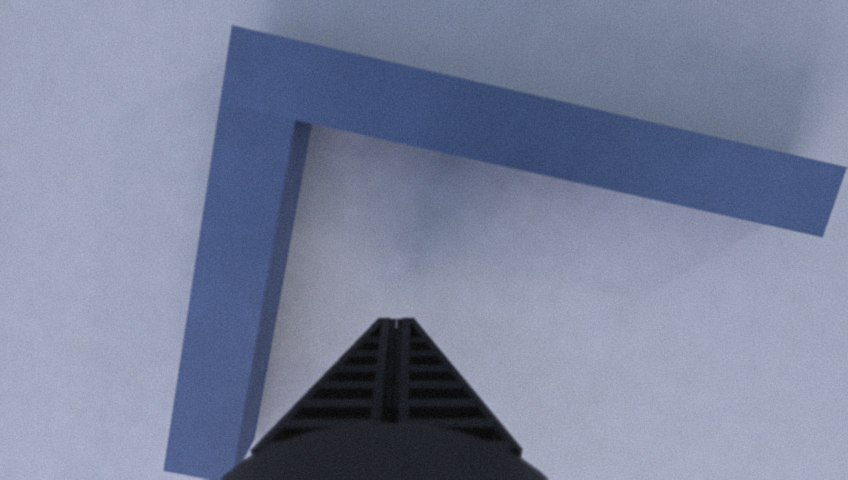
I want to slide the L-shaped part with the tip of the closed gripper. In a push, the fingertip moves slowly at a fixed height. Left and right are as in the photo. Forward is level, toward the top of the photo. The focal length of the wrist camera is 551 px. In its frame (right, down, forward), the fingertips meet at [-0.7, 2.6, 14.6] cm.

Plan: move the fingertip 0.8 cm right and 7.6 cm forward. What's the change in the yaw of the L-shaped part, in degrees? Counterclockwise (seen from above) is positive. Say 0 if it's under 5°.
0
